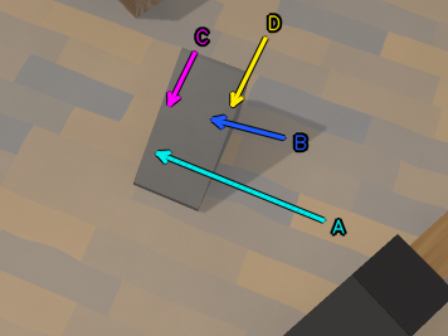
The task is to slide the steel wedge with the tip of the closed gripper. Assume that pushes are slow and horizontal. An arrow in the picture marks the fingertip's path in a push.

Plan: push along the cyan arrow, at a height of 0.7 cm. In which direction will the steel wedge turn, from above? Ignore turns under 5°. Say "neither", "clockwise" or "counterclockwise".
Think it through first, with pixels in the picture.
The push goes from [323, 220] to [158, 153].
In the picture, it goes mostly left.
The center of mass is at [195, 122]. Projected to the push's height, it's at [194, 128].
The push's line passes below the center of mass.
Pushing left, below the center of mass, turns it clockwise.
Answer: clockwise
